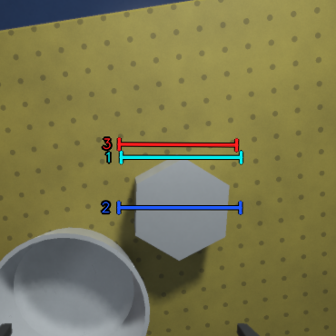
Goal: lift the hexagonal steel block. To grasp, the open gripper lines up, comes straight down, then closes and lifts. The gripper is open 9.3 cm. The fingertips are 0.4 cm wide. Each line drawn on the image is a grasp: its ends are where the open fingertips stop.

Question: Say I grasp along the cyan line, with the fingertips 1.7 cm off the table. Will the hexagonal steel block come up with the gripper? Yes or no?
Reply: No
